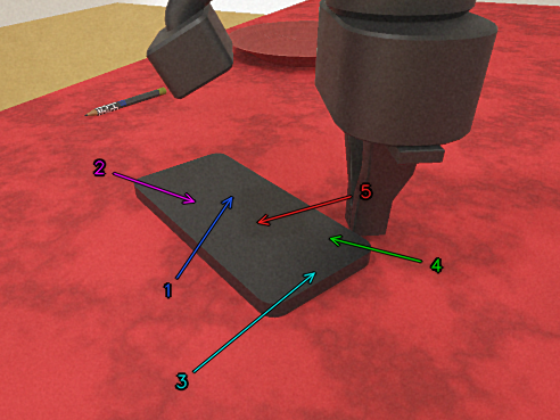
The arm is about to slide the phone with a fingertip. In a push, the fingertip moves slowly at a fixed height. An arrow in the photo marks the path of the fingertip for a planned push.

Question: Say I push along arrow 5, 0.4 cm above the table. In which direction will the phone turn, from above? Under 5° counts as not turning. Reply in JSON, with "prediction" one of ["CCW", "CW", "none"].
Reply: {"prediction": "CW"}
